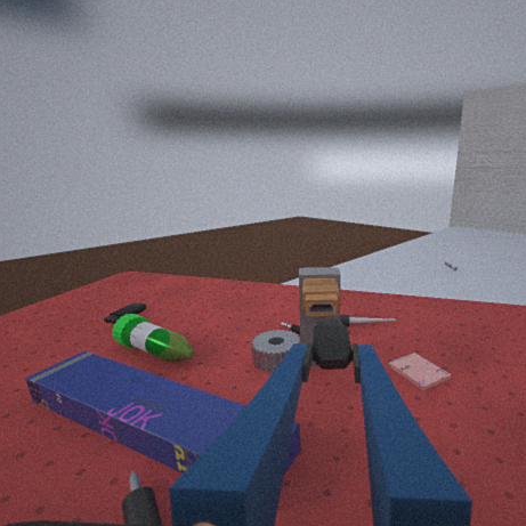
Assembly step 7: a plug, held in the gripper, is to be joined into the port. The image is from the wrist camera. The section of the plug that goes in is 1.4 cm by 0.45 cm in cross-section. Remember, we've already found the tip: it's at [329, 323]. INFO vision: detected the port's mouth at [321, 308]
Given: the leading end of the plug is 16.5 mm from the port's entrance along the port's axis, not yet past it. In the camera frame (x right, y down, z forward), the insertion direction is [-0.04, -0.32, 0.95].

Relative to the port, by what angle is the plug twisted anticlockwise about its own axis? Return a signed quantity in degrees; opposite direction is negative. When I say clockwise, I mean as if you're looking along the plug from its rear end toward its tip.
0.0
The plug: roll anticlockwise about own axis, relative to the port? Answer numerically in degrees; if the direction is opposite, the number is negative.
0.0
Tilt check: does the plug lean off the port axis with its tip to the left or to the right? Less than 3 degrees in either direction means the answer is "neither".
neither
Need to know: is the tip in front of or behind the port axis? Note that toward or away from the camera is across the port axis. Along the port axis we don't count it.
behind
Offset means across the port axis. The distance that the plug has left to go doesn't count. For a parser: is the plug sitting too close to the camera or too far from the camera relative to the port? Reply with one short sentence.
It is too far from the camera.
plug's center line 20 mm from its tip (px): [331, 340]
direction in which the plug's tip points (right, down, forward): [-0.02, -0.33, 0.94]
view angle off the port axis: 23.3 degrees
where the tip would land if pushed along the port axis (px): [328, 311]
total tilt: 1.2 degrees
